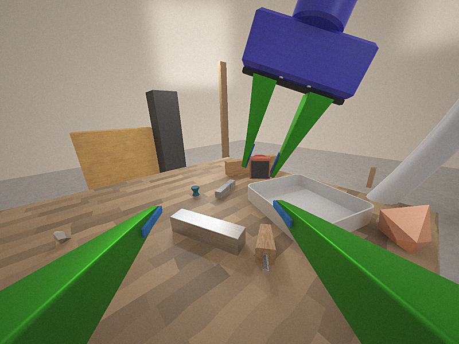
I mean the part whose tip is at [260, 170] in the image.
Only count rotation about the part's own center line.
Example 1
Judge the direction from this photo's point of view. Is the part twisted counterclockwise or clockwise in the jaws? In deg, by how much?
19 deg counterclockwise
